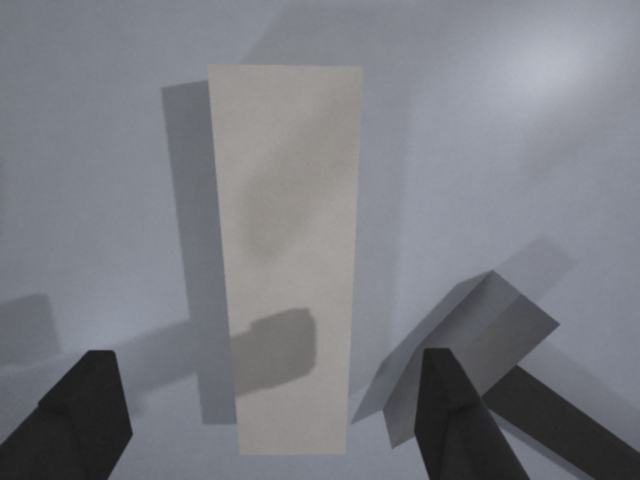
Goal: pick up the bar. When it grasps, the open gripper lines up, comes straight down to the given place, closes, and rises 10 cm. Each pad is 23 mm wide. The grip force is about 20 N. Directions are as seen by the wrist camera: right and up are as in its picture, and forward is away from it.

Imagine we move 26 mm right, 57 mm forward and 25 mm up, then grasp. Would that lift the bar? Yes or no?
No

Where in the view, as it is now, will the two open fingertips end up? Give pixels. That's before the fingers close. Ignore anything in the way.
[266, 271] and [441, 270]

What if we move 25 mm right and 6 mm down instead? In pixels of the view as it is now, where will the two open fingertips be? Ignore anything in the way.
[228, 420] and [520, 417]

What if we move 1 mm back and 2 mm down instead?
[124, 403] and [418, 401]

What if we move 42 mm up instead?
[125, 221] and [417, 221]

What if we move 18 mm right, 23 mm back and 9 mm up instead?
[153, 401] and [550, 397]

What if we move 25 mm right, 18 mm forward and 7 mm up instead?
[244, 345] and [485, 344]

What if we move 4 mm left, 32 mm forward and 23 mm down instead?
[166, 419] and [380, 417]
